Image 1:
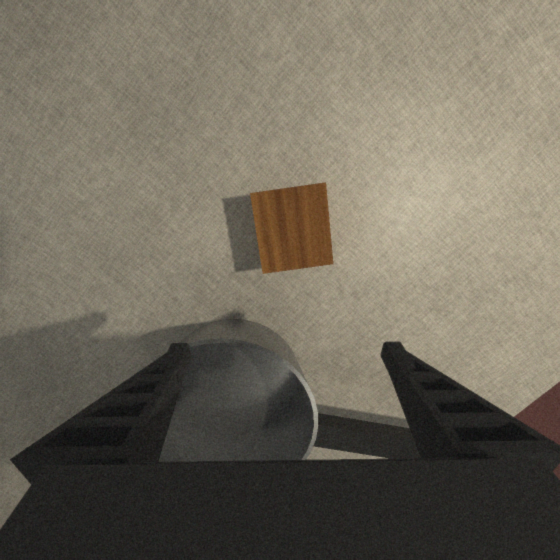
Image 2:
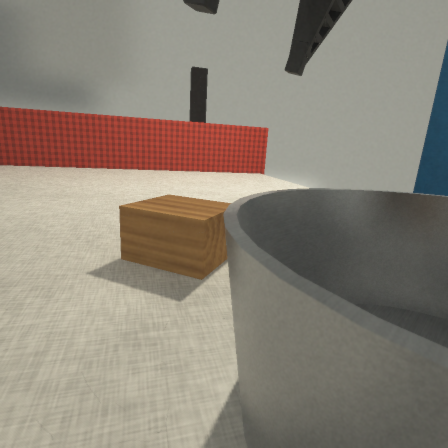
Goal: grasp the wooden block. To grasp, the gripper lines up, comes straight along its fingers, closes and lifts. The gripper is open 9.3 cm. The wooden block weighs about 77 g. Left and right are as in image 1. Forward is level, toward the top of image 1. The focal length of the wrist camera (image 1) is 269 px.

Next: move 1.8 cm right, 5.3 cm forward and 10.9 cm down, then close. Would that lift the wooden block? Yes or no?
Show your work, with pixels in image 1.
Open fingertips: (247, 228) and (358, 228)
Their height above the table: 1.6 cm
Way in: clear.
The fingers overlap it by 2.3 cm from their tips.
Width at the pads: 5.7 cm
Once gripped, the pads press on it about 5° from head-on.
Weight: about 77 g
Center of mass: (291, 228)
The pads can hold that.
Answer: Yes
